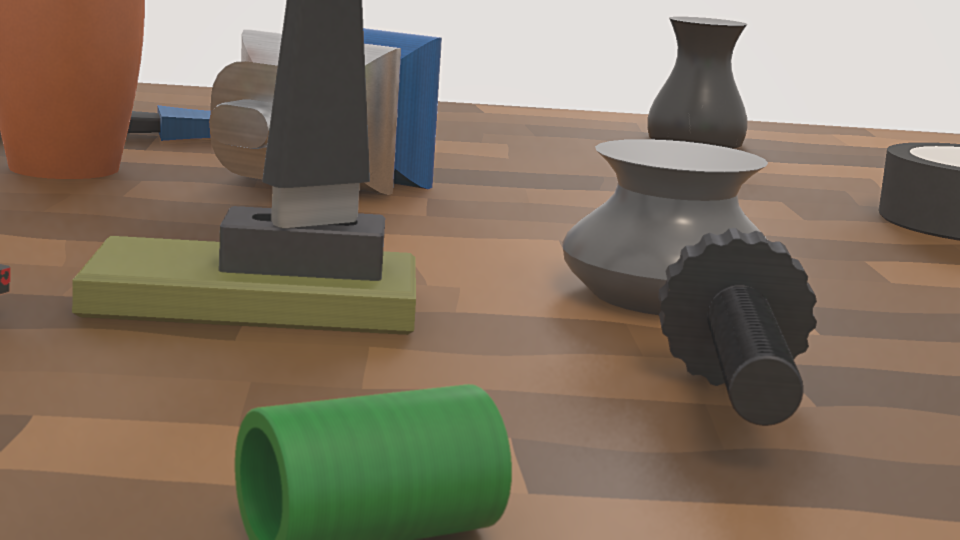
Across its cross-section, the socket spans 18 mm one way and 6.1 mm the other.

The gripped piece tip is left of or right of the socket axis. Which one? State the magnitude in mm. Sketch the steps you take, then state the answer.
Bottom at (315,222), socket at (305,219)
Gap along the axis ≈ 0.2 mm
Pushed straight in, it lands at (314,223)
Its miss has a component of 10.1 px right
Scale that way ≈ 5.92 px/mm
Offset = 10.1 / 5.92 = 1.7 mm
Answer: 1.7 mm right
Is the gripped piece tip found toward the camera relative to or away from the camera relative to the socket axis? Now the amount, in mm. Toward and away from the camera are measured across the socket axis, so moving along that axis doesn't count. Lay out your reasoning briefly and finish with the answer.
Bottom at (315,222), socket at (305,219)
Gap along the axis ≈ 0.2 mm
Pushed straight in, it lands at (314,223)
Its miss has a component of 3.5 px toward the camera
Scale that way ≈ 1.31 px/mm
Offset = 3.5 / 1.31 = 2.7 mm
Answer: 2.7 mm toward
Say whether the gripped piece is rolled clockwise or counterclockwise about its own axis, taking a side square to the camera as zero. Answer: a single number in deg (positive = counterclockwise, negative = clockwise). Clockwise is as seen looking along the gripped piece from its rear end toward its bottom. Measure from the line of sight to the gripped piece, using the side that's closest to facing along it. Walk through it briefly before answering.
Across its bottom, its midline runs from (276,226) to (352,219)
Square to the camera, that would run from (270,220) to (359,224)
So it's rolled about 32° counterclockwise
Answer: +32
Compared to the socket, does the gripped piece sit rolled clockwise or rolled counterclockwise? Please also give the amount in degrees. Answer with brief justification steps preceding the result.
Across its bottom, its midline runs from (276,226) to (352,219)
Matched to the socket, that would run from (270,219) to (359,225)
So it's rolled about 35° counterclockwise
Answer: 35 deg counterclockwise
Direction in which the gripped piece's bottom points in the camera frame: [-0.07, 0.97, 0.25]
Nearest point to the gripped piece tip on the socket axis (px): (305,218)
